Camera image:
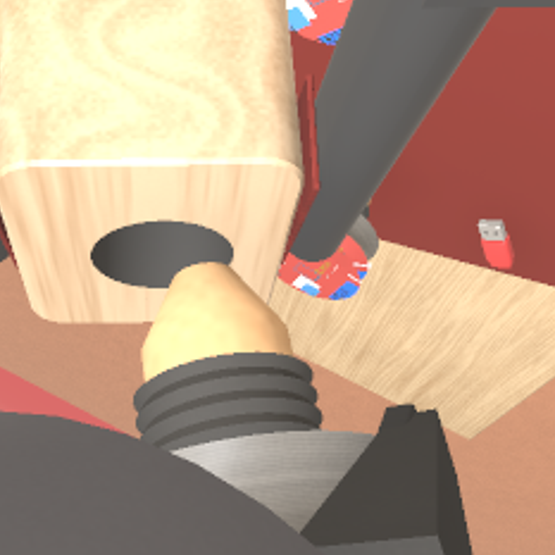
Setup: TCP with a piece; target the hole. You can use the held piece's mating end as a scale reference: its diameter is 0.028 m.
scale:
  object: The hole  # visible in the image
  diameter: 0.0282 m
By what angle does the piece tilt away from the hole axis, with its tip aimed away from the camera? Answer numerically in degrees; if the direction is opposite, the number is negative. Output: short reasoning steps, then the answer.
If it were straight, the piece would be seen about 64° from end-on
It's seen about 61° from end-on
Its rear end leans 64 - 61 = 3° nearer to the camera, so its tip points further from the camera
=> +3
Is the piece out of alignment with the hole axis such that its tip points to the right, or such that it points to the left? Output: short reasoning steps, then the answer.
Tip at (203, 279)
30 mm back along its center line: (228, 422)
If it were straight, that would be at (209, 426)
The difference has a component of 18.7 px to the right
At about 5.52 px/mm, that's 18.7 / 5.52 = 3.4 mm
Its rear end leans asin(3.4 / 30) = 7° that way, so its tip points to the left
=> left
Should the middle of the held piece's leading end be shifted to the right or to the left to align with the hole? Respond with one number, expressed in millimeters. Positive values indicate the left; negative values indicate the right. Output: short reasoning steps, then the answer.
Tip at (203, 279), hole at (162, 257)
Gap along the axis ≈ 4.4 mm
Pushed straight in, it lands at (202, 259)
Its miss has a component of 40.1 px to the right
Scale that way ≈ 5.06 px/mm
Offset = 40.1 / 5.06 = 7.9 mm
=> +7.9
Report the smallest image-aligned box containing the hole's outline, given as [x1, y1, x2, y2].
[90, 220, 233, 288]
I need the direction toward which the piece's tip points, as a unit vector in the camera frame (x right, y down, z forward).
[-0.13, -0.89, 0.44]
